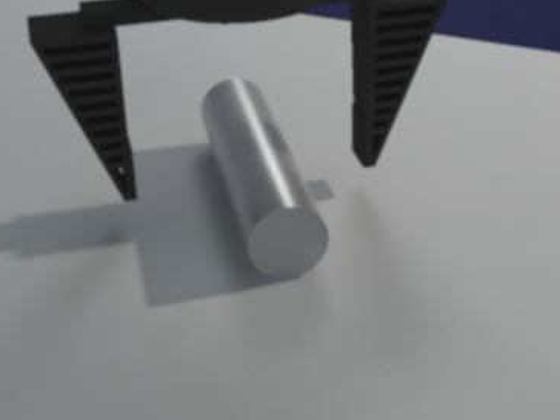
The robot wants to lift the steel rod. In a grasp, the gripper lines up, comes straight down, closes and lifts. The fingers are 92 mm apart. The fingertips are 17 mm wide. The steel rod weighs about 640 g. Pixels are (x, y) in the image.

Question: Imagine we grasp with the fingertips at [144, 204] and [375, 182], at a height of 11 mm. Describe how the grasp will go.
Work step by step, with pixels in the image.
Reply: Way in: clear.
The fingers overlap it by 19 mm from their tips.
Width at the pads: 30 mm
Once gripped, the pads press on it head-on.
Weight: about 640 g
Center of mass: [258, 168], 14 mm horizontally from the middle of where it's gripped
The pads can hold that.
Answer: It's held firmly, and lifts cleanly.
